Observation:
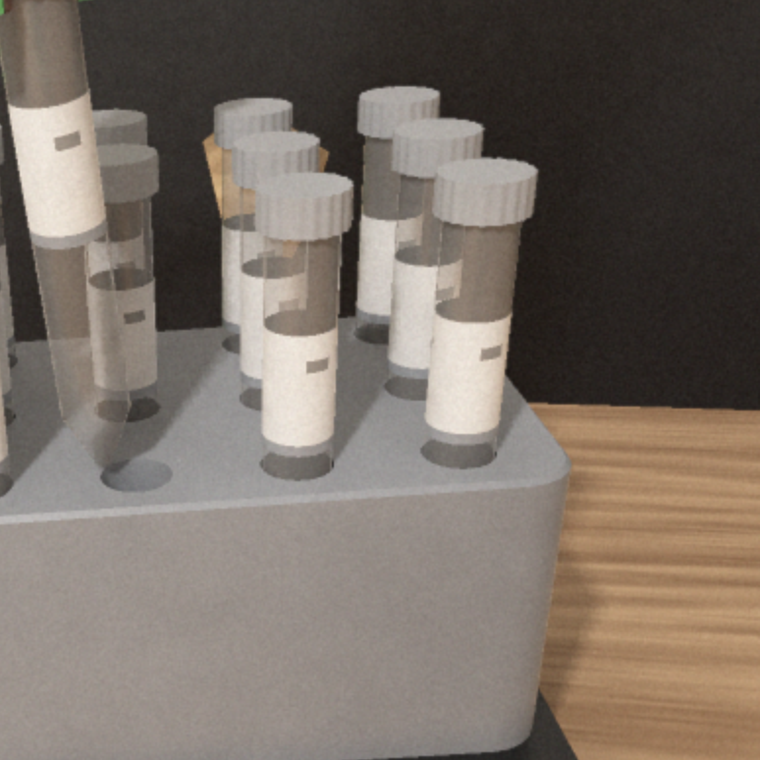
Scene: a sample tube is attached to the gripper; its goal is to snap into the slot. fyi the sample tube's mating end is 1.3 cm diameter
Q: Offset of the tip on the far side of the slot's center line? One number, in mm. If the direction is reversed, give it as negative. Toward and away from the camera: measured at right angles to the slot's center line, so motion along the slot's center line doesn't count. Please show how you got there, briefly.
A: Tip at [103, 461], slot at [136, 475]
Gap along the axis ≈ 1.6 mm
Pushed straight in, it lands at [104, 468]
Its miss has a component of 8.4 px away from the camera
Scale that way ≈ 2.42 px/mm
Offset = 8.4 / 2.42 = 3.5 mm
Answer: +3.5
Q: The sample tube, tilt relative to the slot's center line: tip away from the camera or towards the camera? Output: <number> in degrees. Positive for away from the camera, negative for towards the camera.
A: +6
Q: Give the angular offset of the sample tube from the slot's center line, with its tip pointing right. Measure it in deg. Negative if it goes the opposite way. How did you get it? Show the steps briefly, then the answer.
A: Tip at [103, 461]
50 mm back along its center line: [66, 213]
If it were straight, that would be at [87, 200]
The difference has a component of 21.5 px left
At about 5.9 px/mm, that's 21.5 / 5.9 = 3.6 mm
Its rear end leans asin(3.6 / 50) = 4° that way, so its tip points right
Answer: +4
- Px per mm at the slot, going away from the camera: 2.5
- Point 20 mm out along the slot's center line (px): [131, 377]
